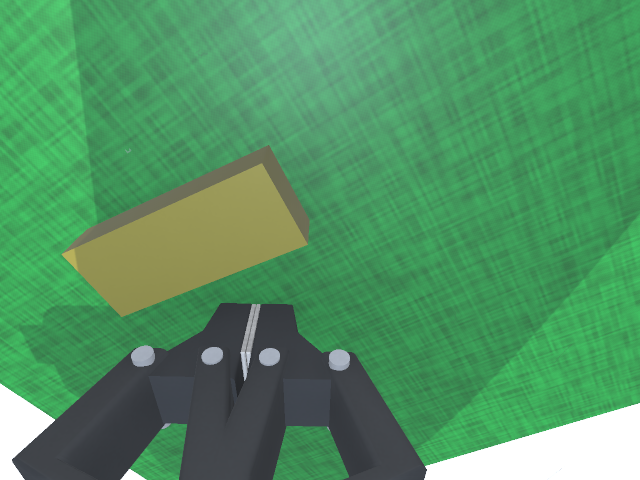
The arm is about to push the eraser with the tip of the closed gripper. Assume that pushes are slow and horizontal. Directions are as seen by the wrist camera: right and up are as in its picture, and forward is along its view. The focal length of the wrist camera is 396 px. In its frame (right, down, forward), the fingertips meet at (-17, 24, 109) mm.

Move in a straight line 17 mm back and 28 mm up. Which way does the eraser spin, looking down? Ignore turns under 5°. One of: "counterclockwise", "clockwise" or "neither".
counterclockwise

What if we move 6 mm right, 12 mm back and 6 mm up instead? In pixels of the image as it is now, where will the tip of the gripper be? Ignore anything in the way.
(276, 313)
